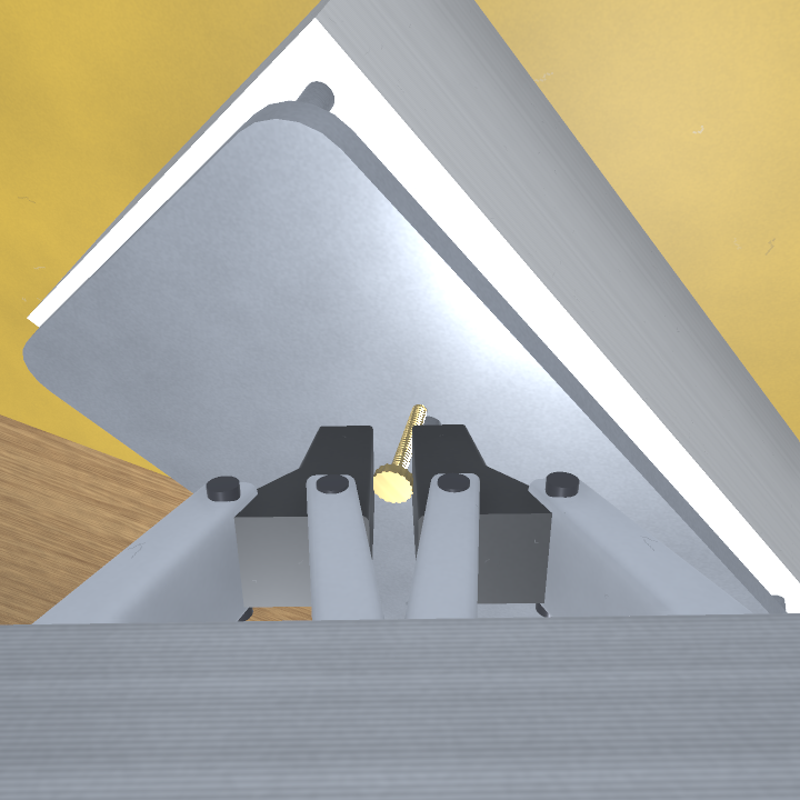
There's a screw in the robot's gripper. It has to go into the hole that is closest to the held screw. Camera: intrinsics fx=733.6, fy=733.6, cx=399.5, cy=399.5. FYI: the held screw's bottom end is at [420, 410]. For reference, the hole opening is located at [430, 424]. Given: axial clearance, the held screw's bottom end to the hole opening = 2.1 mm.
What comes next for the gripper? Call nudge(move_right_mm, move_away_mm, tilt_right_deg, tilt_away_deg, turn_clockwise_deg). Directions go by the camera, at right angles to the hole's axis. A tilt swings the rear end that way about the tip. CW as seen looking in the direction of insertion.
nudge(2.7, 5.8, 1, 11, 0)

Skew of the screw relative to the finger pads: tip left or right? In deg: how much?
right, 15 deg
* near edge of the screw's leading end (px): [421, 404]
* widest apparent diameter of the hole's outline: 18 px
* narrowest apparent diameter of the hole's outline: 11 px
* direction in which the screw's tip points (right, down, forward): [0.24, -0.58, 0.78]
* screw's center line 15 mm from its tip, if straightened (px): [400, 471]
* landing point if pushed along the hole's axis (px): [422, 401]
